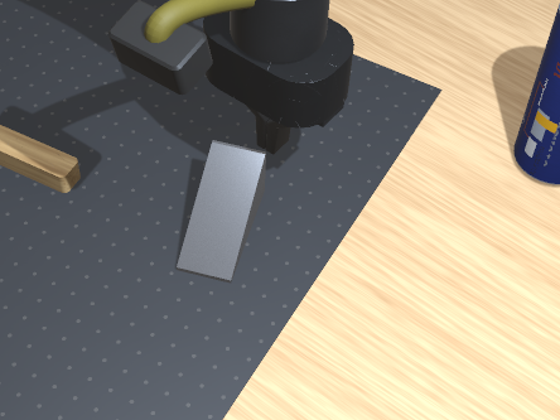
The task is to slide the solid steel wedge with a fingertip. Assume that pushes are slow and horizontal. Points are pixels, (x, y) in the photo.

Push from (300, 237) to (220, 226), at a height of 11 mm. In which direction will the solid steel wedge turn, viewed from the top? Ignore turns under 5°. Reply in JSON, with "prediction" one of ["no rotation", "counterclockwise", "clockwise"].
{"prediction": "clockwise"}

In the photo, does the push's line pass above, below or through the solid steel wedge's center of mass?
Below it

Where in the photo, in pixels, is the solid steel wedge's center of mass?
(226, 203)

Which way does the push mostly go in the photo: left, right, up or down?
left
